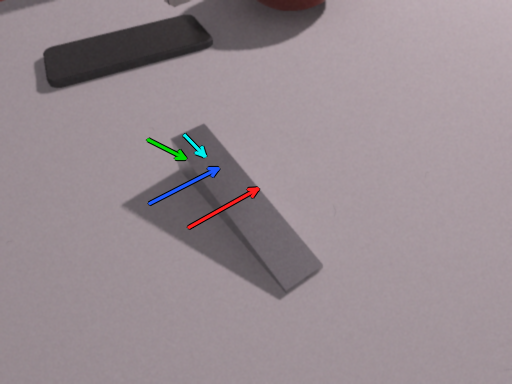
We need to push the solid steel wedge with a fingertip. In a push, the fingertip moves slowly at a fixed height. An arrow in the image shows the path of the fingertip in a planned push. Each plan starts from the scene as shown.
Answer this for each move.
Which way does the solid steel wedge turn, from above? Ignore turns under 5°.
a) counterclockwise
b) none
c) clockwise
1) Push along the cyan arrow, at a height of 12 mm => b
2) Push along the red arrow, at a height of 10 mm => a
